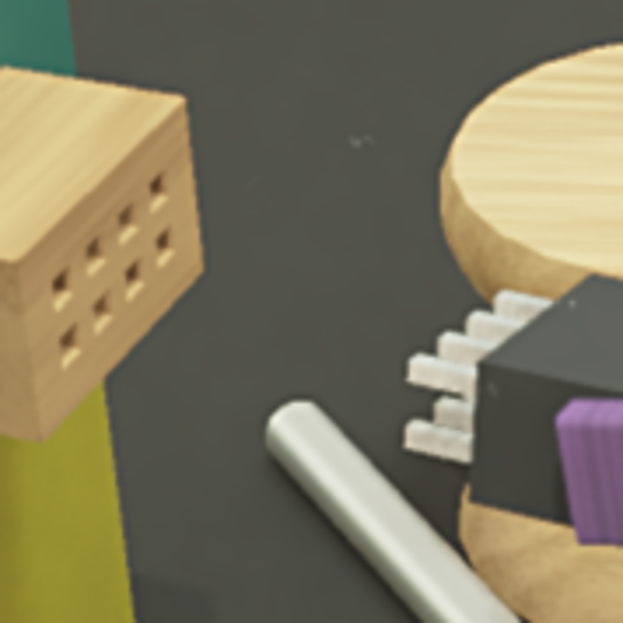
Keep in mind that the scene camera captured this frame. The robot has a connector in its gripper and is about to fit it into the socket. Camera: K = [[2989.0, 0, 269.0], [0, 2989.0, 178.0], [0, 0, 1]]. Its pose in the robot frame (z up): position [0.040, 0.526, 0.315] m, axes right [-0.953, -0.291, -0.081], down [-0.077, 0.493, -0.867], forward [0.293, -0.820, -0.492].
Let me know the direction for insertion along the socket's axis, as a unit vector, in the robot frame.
[0.99, -0.16, 0.00]
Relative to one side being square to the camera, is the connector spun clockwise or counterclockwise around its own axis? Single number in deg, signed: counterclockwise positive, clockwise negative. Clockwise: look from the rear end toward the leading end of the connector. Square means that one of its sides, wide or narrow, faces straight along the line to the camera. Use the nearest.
24
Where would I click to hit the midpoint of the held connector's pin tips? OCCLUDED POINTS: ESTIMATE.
[455, 366]
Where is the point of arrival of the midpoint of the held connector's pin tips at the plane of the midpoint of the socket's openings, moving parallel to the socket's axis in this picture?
[120, 299]
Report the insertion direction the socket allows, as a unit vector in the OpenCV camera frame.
[-0.89, -0.16, 0.42]
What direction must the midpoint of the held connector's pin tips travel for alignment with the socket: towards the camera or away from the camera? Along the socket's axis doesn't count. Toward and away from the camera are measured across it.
towards
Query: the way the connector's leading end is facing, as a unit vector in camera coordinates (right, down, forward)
[-0.88, -0.18, 0.43]
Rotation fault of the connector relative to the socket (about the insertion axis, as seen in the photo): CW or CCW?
CW
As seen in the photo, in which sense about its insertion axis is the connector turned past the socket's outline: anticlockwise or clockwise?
clockwise
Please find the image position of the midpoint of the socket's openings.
[115, 266]
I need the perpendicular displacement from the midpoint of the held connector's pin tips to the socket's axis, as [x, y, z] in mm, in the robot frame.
[0.0, 0.1, 4.9]
